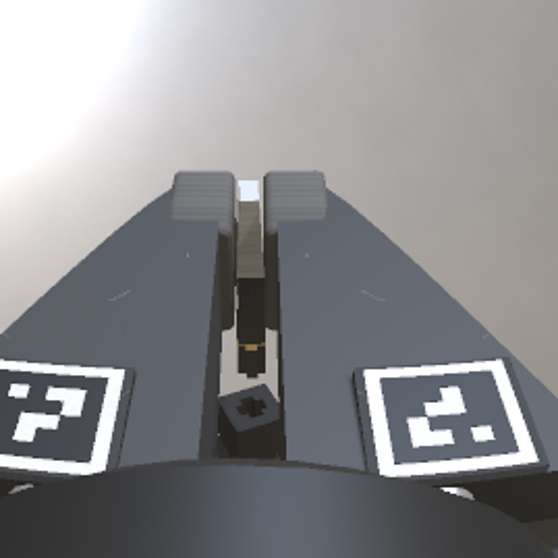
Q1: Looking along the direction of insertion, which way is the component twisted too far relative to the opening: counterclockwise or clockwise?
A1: clockwise

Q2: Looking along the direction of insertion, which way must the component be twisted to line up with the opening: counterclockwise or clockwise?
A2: counterclockwise

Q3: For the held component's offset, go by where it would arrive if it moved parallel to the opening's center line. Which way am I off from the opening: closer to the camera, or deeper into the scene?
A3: Closer to the camera.
